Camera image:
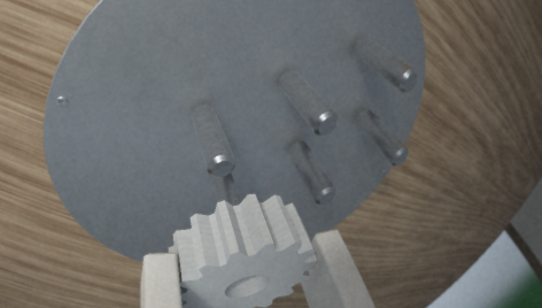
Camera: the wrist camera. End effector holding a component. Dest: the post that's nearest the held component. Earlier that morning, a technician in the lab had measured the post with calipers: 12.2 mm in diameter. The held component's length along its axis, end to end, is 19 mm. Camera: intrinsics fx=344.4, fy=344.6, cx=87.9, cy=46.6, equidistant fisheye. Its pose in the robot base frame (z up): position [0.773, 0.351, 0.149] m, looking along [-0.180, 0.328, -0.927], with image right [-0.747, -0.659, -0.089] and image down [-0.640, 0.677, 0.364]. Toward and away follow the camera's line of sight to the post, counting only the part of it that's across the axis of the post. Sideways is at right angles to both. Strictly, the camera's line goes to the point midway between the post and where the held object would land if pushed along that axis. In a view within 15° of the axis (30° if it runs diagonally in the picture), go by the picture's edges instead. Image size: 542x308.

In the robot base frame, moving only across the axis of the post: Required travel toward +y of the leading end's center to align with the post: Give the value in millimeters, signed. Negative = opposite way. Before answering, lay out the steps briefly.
Move to the right ≈ 3.2 mm, along [-0.40, -0.92, 0.00]
Move further from the camera ≈ -2.6 mm, along [-0.92, 0.40, 0.00]
y: 3.2 × -0.92 + -2.6 × 0.4 = -4.0 mm
So: -4.0
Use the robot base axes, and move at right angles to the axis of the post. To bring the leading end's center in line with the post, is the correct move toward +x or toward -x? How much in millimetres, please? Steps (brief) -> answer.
Move to the right ≈ 3.2 mm, along [-0.40, -0.92, 0.00]
Move further from the camera ≈ -2.6 mm, along [-0.92, 0.40, 0.00]
x: 3.2 × -0.4 + -2.6 × -0.92 = 1.1 mm
So: 1.1 mm +x
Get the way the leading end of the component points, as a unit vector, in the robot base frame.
[0.00, 0.00, -1.00]
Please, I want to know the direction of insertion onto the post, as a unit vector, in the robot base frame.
[0.00, 0.00, -1.00]
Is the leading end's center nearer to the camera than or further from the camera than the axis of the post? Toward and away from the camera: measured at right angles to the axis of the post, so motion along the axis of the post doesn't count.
Further
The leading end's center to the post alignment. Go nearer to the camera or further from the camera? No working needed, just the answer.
Nearer
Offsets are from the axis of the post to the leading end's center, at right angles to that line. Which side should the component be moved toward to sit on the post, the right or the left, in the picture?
right
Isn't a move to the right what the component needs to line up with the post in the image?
Yes
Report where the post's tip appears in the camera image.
(222, 169)
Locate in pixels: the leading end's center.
(235, 240)
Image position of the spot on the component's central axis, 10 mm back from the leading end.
(241, 264)
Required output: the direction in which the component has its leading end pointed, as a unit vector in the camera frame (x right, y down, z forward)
[0.09, -0.36, 0.93]
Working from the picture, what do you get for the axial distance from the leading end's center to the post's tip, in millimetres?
33.4
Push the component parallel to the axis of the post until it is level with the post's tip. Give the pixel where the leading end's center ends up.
(216, 175)
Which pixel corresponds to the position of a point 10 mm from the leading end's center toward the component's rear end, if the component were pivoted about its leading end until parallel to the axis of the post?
(241, 264)
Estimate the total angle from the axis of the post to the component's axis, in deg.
0
